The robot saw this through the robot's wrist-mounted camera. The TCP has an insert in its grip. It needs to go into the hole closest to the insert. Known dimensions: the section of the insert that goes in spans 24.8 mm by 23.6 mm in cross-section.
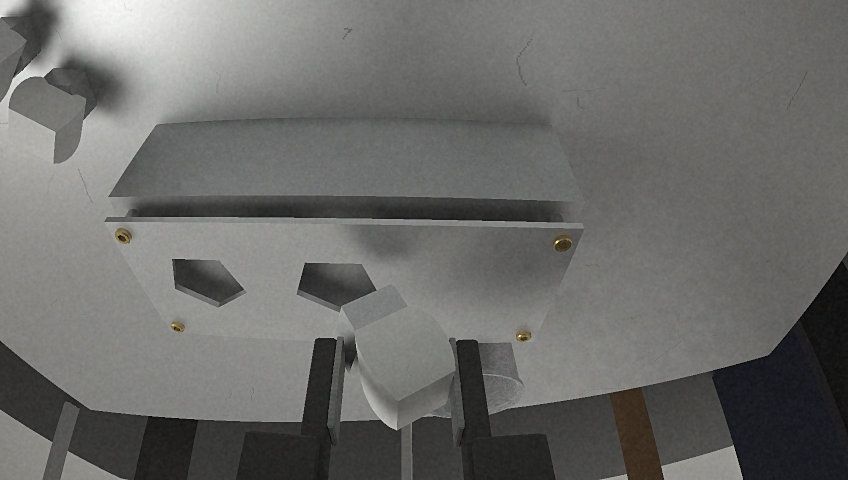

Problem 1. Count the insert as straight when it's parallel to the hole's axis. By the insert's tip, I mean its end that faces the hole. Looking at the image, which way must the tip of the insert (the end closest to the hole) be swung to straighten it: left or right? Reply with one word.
right

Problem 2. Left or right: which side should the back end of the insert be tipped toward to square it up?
Left

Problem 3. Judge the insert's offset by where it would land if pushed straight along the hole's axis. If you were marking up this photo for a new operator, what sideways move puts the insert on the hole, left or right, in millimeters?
Left, 10.0 mm

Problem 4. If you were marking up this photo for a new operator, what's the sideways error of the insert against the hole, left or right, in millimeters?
Right, 10.0 mm

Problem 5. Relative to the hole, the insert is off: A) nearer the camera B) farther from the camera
A

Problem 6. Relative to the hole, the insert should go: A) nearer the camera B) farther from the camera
B

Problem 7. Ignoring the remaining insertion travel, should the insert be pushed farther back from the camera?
Yes.
